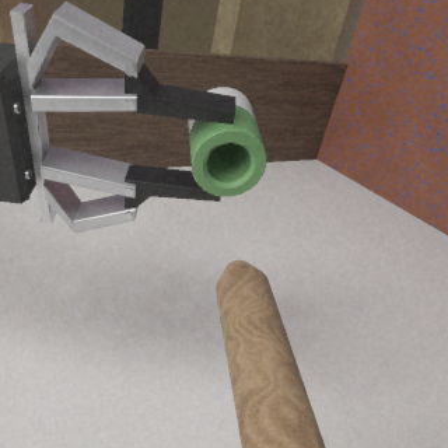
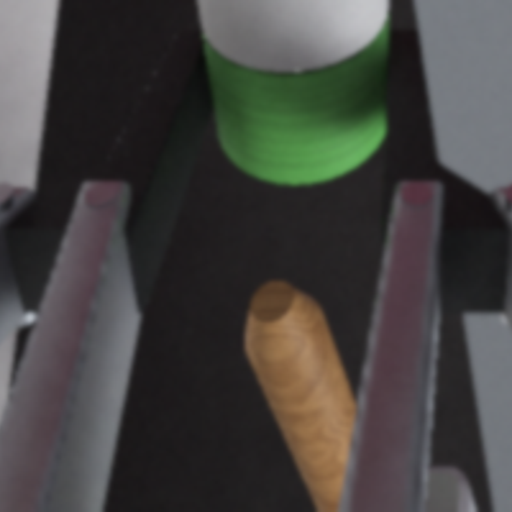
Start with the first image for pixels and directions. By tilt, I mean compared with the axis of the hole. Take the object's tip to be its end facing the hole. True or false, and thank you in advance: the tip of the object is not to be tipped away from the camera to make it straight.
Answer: True
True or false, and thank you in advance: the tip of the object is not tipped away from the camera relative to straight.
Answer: False
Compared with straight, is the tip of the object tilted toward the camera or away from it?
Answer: The tip is tilted 10° away from the camera.
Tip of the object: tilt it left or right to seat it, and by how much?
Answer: Right by 3°
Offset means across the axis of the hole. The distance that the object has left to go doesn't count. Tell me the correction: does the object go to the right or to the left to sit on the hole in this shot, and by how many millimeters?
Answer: To the right, 4.0 millimeters
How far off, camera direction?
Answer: 10.7 mm too far from the camera.
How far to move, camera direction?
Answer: 10.7 mm toward the camera.
